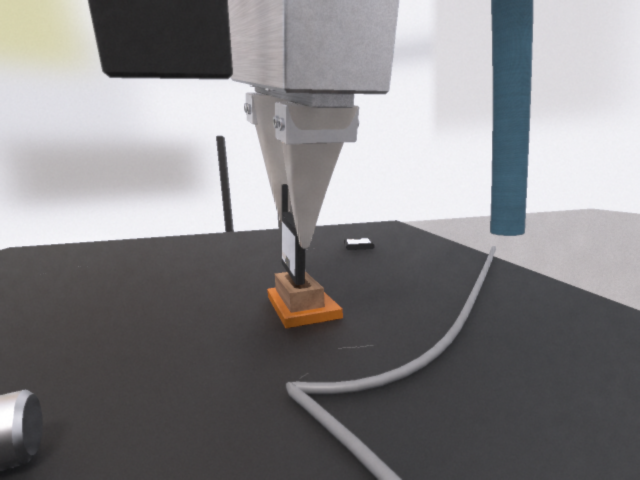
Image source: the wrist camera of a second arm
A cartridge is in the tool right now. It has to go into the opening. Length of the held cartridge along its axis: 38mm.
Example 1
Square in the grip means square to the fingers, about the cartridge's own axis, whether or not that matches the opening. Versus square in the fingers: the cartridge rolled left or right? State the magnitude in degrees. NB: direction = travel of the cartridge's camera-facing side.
0°

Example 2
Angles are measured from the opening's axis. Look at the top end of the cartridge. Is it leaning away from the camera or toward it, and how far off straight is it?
Toward the camera, 15 degrees

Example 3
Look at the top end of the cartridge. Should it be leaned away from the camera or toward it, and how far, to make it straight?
Away from the camera, 15 degrees

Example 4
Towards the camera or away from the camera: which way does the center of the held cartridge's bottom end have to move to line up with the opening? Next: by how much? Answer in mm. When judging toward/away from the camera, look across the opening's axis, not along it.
Hard to tell from this view: somewhere between 3.0 mm towards and 7.0 mm away. A closer look or another angle would help.

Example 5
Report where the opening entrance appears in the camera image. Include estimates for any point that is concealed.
(297, 280)

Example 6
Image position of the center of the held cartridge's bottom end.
(292, 272)

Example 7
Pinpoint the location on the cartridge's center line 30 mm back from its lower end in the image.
(293, 231)

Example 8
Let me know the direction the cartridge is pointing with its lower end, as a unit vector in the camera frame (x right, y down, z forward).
[-0.04, 0.91, 0.42]

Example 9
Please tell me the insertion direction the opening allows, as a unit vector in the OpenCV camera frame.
[0.05, 0.98, 0.18]

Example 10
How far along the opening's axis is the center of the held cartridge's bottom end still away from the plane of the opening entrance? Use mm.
6.3 mm

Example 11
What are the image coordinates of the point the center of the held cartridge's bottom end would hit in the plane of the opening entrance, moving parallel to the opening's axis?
(293, 281)
